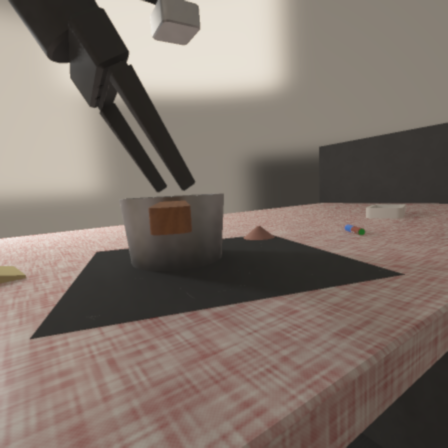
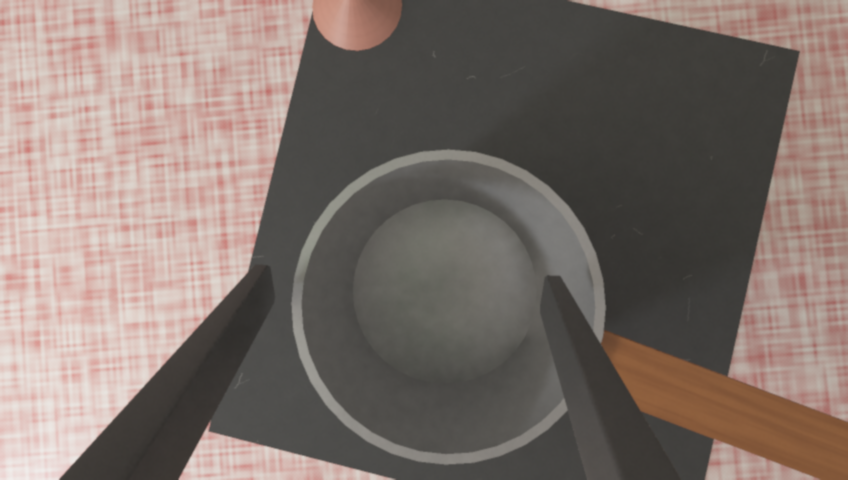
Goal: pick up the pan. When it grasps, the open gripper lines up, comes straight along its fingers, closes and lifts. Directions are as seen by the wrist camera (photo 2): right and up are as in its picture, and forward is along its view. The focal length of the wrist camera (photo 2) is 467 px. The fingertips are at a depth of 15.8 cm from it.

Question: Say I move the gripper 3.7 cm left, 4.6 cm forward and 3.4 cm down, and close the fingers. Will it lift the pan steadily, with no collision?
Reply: No
